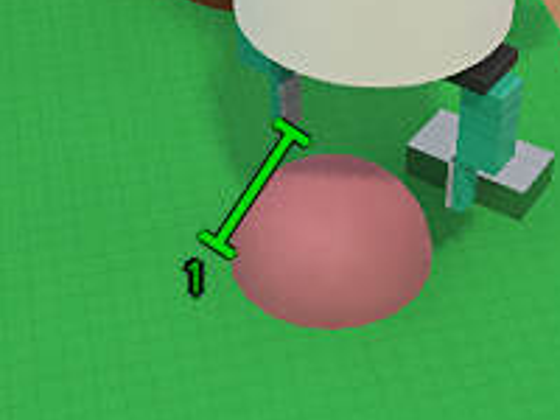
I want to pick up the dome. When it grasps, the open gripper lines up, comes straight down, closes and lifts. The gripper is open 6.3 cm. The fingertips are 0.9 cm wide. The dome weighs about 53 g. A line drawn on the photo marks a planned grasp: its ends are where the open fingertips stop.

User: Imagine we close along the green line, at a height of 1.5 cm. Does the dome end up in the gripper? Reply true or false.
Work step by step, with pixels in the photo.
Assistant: Open fingertips: [217, 244] and [291, 132]
Way in: clear.
The fingers overlap it by 0.7 cm from their tips.
They only catch its edge, so the first finger pushes it aside.
Answer: false
